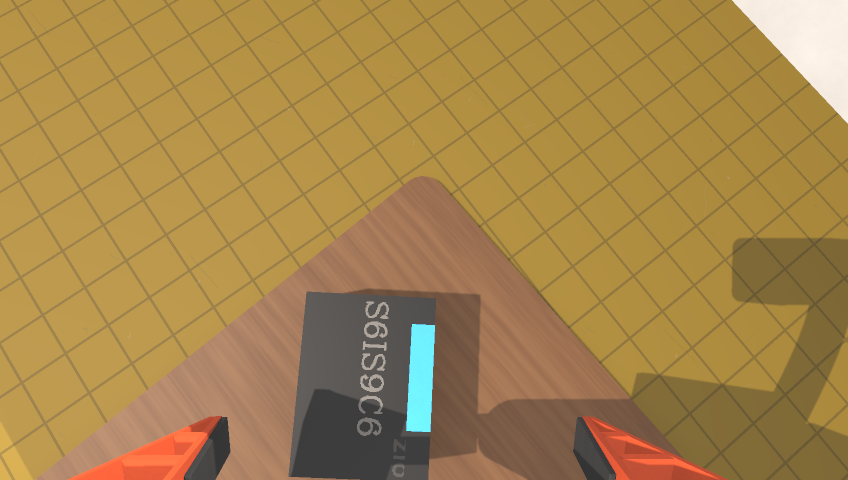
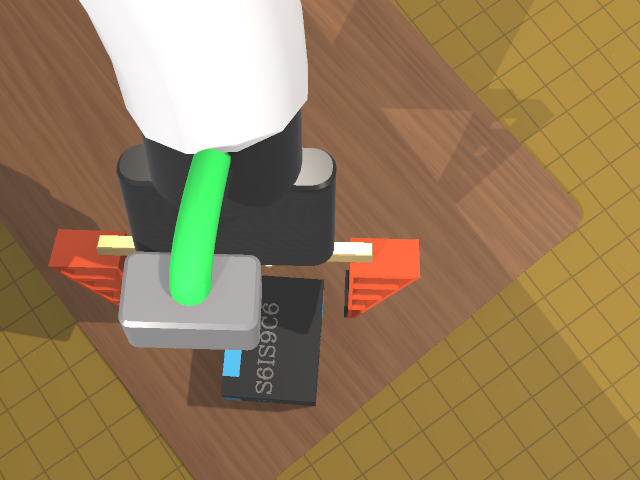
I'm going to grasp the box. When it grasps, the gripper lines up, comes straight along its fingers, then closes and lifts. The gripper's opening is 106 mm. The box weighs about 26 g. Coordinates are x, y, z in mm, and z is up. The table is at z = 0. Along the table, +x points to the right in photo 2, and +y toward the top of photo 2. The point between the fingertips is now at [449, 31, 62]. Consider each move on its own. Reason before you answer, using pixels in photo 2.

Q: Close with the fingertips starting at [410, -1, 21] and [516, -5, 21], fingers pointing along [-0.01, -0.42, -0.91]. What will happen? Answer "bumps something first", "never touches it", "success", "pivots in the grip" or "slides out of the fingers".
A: Open fingertips: [175, 377] and [369, 383]
Their height above the table: 21 mm
Way in: clear.
The fingers overlap it by 13 mm from their tips.
Width at the pads: 50 mm
Once gripped, the pads press on it head-on.
Weight: about 26 g
Center of mass: [274, 340]
The pads can hold that.
Answer: success

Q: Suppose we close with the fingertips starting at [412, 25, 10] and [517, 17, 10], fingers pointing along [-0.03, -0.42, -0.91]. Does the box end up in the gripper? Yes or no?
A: Open fingertips: [183, 332] and [370, 346]
Their height above the table: 10 mm
Way in: clear.
The fingers overlap it by 25 mm from their tips.
Width at the pads: 50 mm
Once gripped, the pads press on it head-on.
Weight: about 26 g
Center of mass: [274, 340]
The pads can hold that.
Answer: Yes
